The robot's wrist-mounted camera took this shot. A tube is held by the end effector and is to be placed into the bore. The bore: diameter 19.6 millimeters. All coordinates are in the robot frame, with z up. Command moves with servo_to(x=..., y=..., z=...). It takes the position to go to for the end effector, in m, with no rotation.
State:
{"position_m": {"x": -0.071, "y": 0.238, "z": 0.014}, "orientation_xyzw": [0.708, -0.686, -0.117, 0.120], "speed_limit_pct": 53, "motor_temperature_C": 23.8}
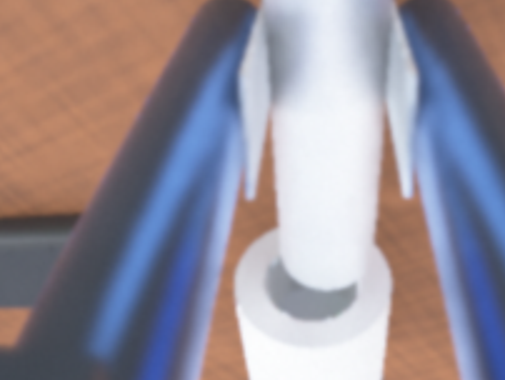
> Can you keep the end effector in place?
servo_to(x=-0.071, y=0.238, z=0.014)
